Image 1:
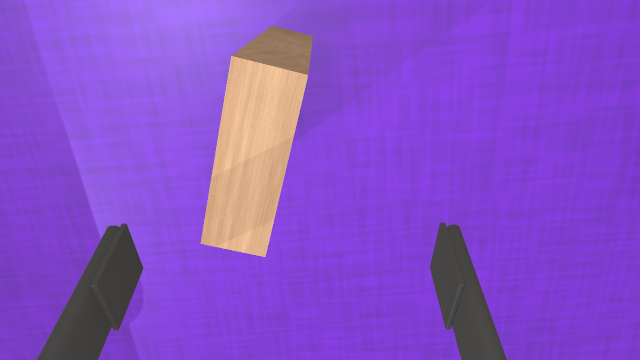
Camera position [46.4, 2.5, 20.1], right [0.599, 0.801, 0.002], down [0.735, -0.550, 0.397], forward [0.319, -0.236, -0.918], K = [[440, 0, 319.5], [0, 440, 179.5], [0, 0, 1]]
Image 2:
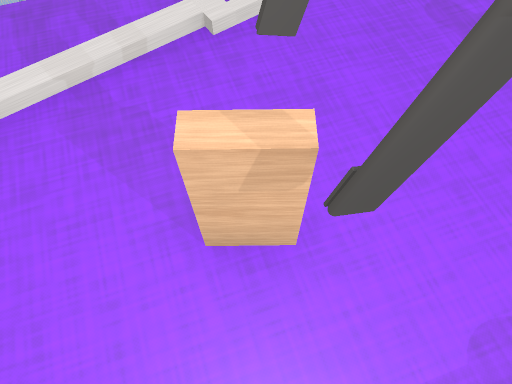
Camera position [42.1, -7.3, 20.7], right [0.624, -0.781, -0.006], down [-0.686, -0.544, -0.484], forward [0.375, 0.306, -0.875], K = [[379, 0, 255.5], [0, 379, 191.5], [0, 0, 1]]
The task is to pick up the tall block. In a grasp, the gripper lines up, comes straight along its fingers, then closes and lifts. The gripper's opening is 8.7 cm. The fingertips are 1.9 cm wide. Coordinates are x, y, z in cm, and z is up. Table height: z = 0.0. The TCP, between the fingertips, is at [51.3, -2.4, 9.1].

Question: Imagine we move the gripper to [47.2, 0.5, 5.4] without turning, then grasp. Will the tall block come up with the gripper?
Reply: Yes.

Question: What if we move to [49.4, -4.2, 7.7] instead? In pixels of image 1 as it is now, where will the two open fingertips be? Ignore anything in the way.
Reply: [69, 209] and [343, 209]

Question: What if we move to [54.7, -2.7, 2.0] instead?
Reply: [242, 216] and [428, 215]

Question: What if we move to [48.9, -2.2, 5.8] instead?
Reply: [124, 141] and [379, 140]

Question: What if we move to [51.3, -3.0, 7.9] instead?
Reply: [137, 235] and [408, 234]

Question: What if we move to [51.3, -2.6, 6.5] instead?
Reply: [160, 208] and [410, 208]

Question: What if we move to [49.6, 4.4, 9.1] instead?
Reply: [281, 52] and [639, 51]

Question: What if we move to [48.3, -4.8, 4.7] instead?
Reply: [76, 160] and [308, 160]
